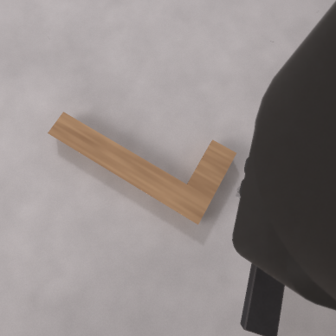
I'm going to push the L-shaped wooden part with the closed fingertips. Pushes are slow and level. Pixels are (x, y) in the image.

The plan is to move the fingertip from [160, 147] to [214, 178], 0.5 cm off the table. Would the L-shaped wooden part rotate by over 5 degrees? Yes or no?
Yes
